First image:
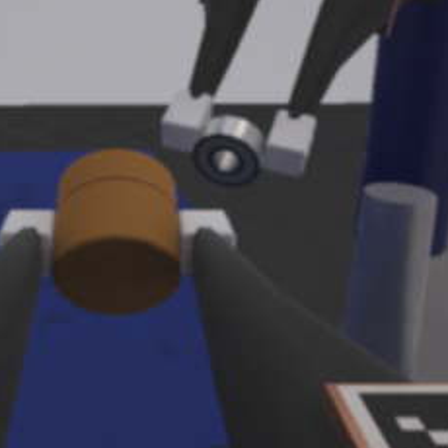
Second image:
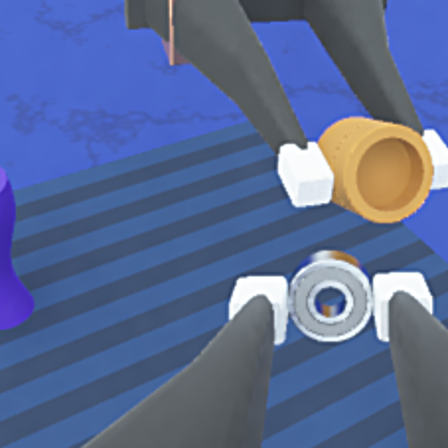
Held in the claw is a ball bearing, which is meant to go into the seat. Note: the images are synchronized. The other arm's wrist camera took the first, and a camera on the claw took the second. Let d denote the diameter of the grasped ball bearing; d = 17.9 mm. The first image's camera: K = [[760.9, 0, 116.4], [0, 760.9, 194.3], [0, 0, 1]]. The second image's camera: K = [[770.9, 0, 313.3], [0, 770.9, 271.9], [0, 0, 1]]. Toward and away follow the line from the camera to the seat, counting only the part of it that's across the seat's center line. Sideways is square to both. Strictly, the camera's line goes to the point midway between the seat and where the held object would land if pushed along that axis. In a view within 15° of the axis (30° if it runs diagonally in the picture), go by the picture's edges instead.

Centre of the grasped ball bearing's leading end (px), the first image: (225,161)
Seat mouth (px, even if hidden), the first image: (116,190)
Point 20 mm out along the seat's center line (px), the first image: (116,129)
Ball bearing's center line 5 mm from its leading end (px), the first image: (230,148)
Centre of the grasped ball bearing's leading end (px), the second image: (330,290)
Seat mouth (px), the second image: (390,175)
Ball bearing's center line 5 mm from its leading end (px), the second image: (330,298)
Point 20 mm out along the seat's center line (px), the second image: (428,187)
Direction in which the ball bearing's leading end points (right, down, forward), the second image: [0.01, -0.29, 0.96]
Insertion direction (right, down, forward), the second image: [-0.34, -0.26, 0.90]
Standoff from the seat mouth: 28 mm
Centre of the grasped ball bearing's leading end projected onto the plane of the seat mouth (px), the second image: (289,258)
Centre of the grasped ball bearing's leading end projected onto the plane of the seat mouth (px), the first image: (237,244)
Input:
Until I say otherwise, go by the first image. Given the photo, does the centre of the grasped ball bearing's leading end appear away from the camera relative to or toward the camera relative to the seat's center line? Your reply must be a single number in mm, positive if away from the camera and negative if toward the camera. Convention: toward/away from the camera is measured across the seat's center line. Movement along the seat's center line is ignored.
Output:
21
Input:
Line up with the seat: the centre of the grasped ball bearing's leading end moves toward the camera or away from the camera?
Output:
Toward
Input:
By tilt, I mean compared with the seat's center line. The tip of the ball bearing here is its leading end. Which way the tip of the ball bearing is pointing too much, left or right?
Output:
It points too much to the left.
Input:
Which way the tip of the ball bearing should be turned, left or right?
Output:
It should be turned to the right.
